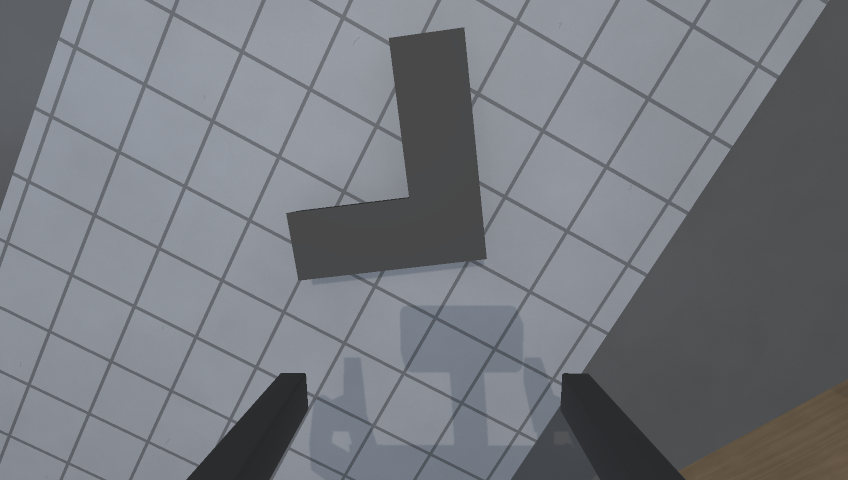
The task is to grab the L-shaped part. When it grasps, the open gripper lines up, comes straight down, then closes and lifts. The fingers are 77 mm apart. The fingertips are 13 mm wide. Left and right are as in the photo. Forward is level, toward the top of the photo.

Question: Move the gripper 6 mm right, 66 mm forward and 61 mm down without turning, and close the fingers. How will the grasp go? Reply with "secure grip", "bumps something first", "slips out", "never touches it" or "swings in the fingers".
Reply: secure grip

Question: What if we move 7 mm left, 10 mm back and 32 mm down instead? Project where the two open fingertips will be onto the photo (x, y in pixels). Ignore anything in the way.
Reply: (320, 367) and (513, 368)

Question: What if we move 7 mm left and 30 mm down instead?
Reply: (316, 347) and (516, 347)
